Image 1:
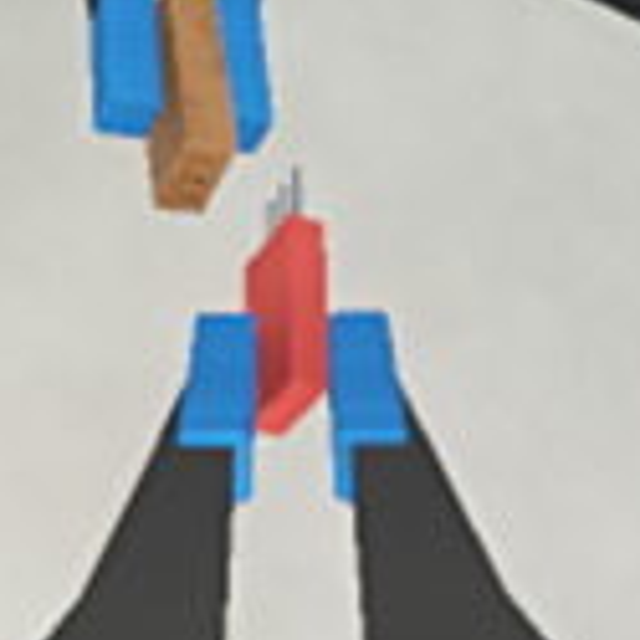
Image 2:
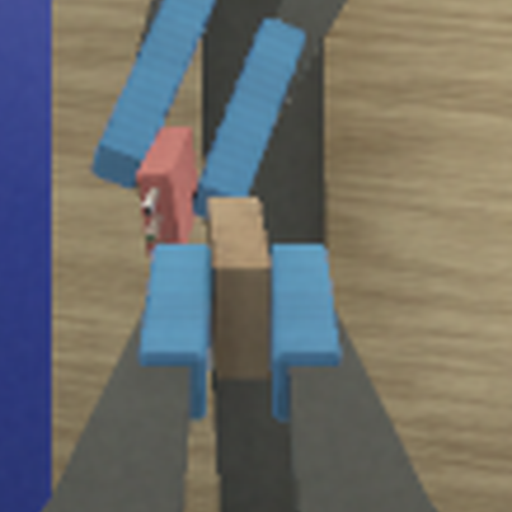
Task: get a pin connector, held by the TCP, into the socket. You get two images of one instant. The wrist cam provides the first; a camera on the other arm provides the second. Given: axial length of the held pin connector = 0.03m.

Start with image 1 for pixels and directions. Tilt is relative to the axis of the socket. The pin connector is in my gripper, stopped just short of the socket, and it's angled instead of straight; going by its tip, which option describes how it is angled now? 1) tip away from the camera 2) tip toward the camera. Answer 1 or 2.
1
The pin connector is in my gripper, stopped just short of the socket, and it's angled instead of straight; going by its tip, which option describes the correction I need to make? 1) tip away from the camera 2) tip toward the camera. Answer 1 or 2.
2
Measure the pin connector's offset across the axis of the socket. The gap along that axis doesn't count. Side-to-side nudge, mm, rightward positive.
-10 mm
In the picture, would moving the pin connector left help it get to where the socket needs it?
Yes
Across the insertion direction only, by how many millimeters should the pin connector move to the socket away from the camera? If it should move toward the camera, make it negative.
-3 mm
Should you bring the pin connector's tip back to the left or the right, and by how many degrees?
The left, 7°
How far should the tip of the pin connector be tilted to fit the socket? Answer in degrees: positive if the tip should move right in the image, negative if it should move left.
-7°
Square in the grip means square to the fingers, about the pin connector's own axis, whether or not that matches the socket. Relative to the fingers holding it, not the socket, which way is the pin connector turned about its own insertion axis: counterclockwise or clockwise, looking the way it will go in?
Clockwise
